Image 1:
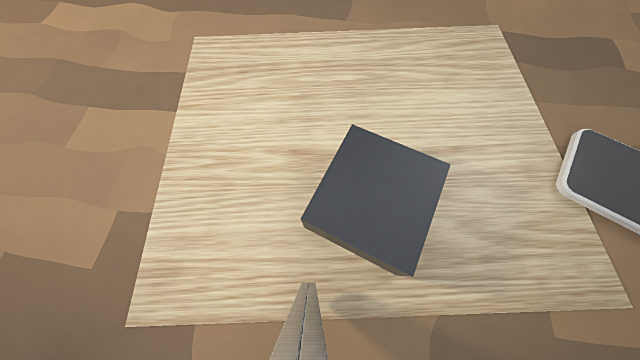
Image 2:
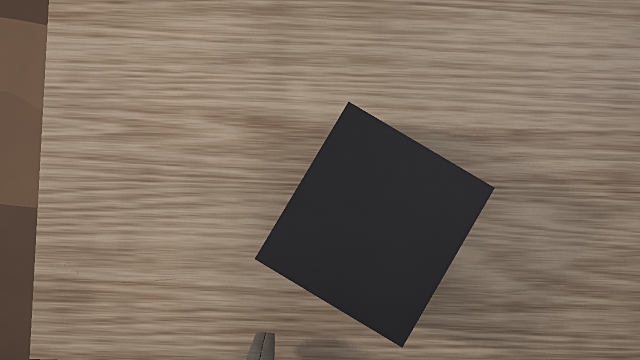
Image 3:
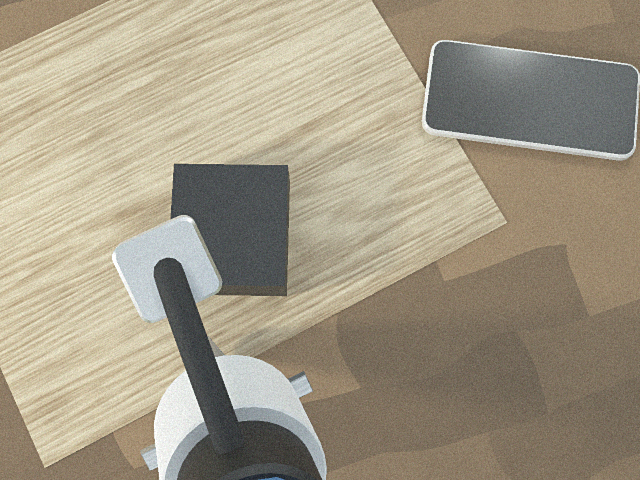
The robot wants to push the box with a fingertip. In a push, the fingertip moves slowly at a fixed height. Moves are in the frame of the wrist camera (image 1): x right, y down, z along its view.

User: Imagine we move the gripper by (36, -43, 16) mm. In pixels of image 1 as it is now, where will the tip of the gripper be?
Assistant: (358, 222)

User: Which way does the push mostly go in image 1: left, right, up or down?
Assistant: up

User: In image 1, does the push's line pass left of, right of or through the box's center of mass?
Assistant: Through it

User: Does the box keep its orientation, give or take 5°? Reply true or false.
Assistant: true
